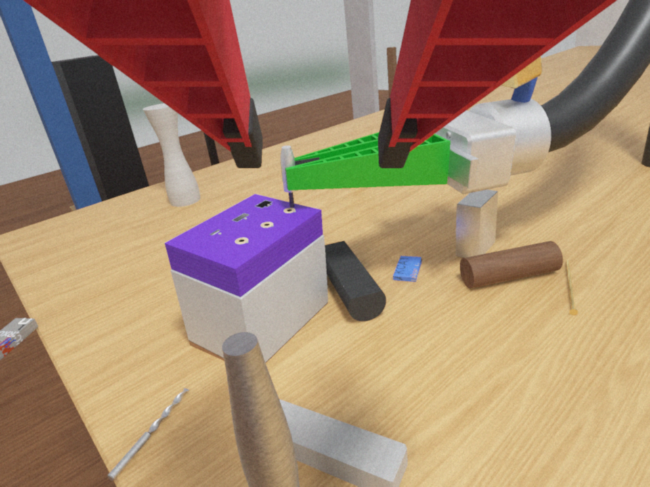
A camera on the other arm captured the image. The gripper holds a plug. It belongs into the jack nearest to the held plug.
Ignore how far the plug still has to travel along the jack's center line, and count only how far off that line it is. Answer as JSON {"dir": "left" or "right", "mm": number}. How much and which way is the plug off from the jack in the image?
{"dir": "right", "mm": 2.3}
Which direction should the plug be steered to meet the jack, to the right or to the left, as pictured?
It should be steered to the left.
